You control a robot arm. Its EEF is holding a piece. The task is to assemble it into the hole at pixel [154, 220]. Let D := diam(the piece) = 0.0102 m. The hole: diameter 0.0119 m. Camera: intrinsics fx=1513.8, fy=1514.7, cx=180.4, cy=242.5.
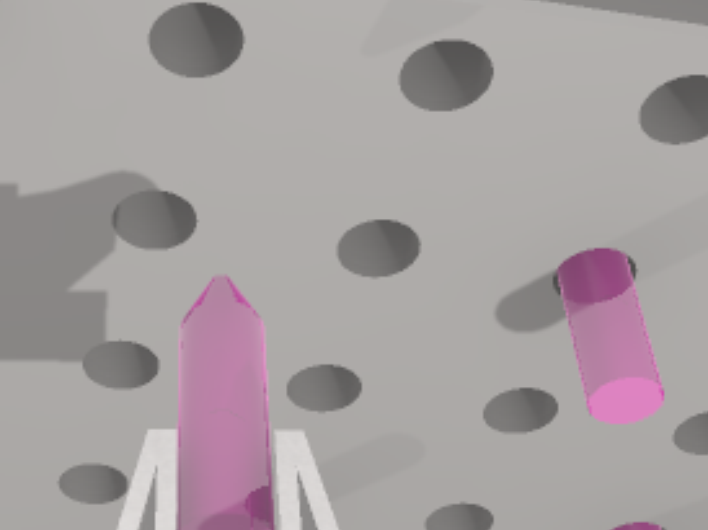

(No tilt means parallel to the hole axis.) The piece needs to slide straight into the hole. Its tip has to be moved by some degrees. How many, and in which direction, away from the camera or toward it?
7 degrees, toward the camera.
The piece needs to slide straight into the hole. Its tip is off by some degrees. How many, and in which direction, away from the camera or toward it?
7 degrees, away from the camera.
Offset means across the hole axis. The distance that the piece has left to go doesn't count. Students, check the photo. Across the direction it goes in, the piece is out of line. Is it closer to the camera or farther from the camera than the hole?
Closer
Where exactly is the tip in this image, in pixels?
(221, 282)
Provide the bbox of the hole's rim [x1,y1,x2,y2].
[112, 190, 197, 250]
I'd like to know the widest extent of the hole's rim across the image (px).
85
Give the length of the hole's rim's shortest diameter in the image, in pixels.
60
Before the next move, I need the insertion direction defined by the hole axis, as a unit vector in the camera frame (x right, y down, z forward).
[0.00, -0.72, 0.69]
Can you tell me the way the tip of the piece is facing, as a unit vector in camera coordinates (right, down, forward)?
[0.01, -0.63, 0.78]
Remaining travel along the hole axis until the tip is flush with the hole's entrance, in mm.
23.6 mm
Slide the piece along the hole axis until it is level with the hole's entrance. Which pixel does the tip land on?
(218, 152)
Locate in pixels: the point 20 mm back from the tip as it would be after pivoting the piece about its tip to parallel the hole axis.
(223, 412)
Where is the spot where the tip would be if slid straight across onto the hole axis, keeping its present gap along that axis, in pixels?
(151, 350)
